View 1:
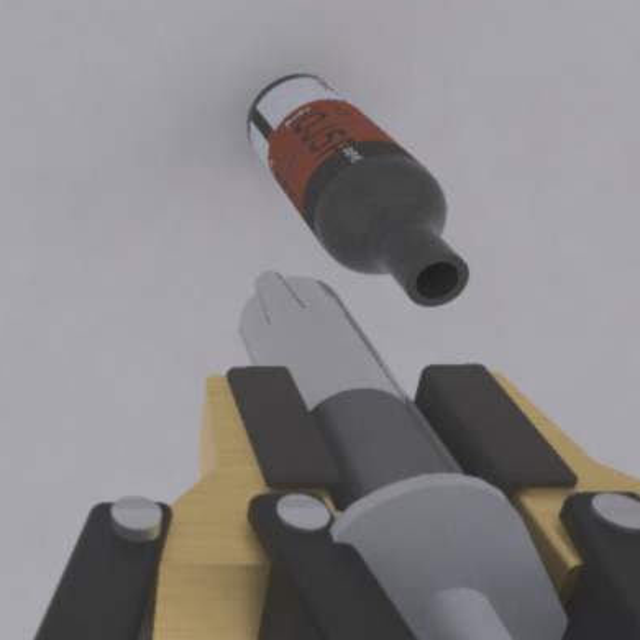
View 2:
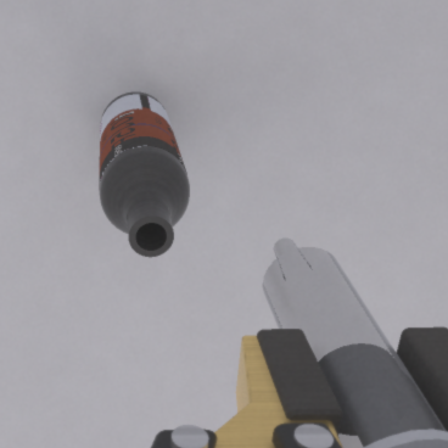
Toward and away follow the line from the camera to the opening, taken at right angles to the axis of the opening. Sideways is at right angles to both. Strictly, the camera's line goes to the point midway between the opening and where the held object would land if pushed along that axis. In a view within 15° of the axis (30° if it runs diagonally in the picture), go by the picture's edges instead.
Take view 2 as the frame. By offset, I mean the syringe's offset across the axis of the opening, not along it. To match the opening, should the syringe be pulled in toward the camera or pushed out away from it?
Pulled in
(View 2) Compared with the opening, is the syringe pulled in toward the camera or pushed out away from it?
Pushed out
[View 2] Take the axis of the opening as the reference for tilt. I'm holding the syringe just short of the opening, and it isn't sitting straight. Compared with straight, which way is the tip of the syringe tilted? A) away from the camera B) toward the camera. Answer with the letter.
B
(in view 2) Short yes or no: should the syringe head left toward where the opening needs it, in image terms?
Yes
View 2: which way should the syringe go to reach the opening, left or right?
left
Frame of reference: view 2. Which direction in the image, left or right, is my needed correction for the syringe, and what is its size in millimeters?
Left, 25.9 mm
